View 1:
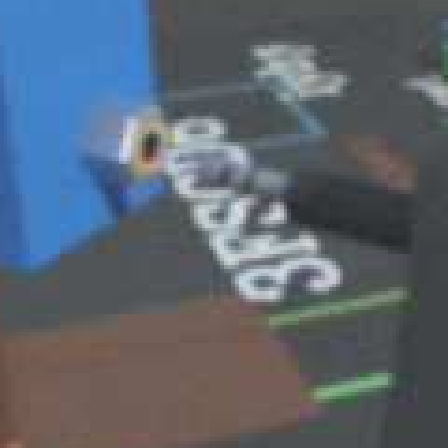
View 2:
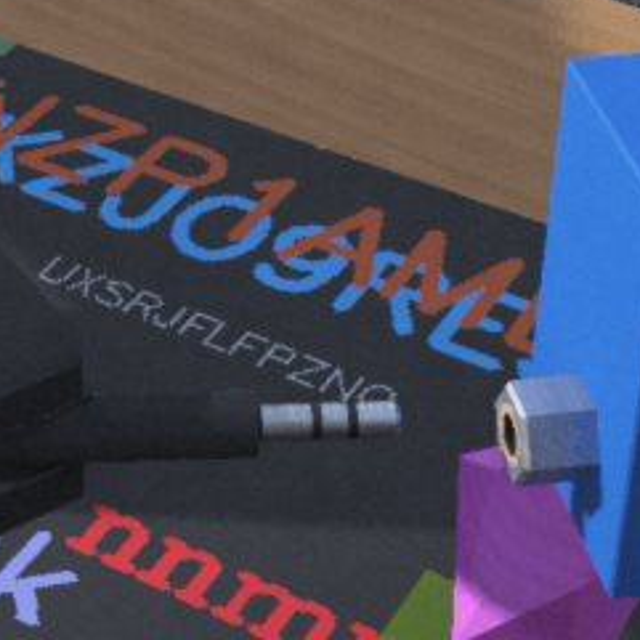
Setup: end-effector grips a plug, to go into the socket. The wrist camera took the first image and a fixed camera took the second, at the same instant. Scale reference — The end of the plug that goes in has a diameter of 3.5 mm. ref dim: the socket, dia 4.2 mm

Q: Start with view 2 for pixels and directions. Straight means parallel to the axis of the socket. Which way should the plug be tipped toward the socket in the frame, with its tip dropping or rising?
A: rising
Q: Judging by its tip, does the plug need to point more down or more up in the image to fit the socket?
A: up
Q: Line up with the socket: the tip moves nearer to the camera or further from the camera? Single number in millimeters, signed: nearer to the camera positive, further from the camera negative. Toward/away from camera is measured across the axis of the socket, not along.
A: 2.3
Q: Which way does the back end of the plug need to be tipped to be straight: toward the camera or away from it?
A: The back end needs to be tipped toward the camera.
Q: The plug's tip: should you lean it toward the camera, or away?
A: away
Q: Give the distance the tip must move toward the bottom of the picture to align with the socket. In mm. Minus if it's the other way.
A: 2.5
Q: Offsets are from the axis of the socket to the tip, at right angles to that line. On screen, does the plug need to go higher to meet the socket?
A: No
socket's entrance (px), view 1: (150, 147)
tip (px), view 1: (202, 168)
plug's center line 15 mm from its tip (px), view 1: (306, 196)
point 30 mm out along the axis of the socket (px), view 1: (368, 190)
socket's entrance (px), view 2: (509, 434)
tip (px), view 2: (399, 419)
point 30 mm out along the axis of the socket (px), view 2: (202, 465)
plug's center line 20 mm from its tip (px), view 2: (193, 425)
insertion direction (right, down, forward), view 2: [0.99, -0.08, 0.09]
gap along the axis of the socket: 10.0 mm
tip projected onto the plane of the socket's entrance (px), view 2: (499, 409)
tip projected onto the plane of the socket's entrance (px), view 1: (132, 154)
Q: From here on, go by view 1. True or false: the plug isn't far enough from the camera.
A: True
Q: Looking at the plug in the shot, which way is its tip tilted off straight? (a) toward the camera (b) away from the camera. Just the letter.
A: b
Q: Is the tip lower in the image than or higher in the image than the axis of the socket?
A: lower
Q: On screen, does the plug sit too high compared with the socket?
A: No
